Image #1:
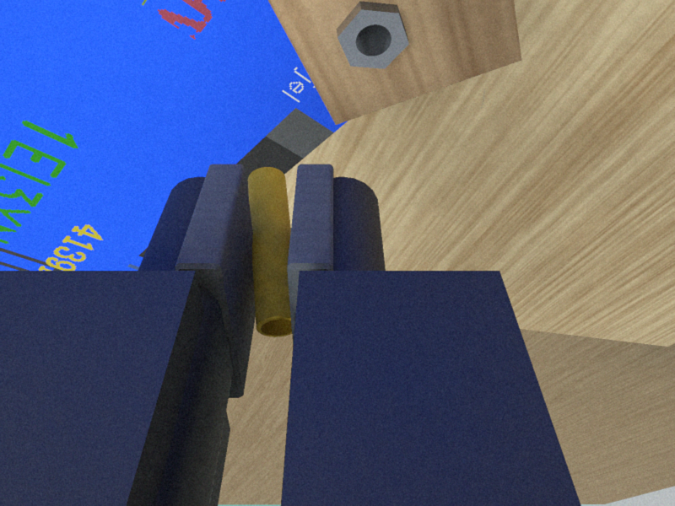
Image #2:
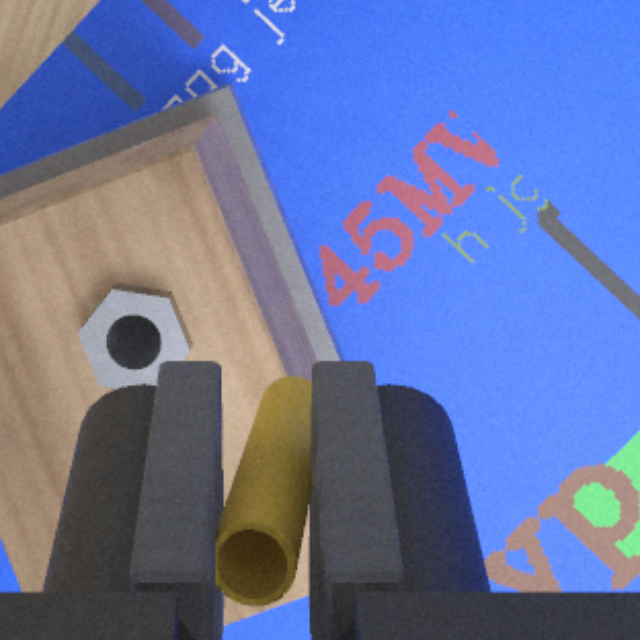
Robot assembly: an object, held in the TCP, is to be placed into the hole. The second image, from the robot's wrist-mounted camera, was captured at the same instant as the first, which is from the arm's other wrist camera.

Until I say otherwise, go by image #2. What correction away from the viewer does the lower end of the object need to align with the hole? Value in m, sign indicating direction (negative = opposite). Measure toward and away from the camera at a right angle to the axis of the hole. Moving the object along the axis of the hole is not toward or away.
0.0112
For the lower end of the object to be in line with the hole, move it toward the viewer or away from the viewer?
Away
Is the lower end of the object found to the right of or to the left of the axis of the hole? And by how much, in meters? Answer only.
0.0196 m right
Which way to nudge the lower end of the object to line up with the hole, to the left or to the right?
Left
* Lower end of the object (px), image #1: (266,180)
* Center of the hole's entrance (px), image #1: (373,40)
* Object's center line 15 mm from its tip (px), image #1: (272,248)
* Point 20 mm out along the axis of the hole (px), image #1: (384,107)
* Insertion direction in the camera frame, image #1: [-0.06, -0.83, 0.55]
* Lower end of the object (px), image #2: (293,408)
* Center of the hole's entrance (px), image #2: (133,342)
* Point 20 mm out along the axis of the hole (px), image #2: (102,402)
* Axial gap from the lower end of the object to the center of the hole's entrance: 0.0322 m
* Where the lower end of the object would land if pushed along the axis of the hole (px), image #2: (302,309)
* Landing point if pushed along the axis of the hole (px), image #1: (268,65)
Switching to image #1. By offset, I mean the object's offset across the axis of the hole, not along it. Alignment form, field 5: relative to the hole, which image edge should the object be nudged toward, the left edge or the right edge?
Right edge
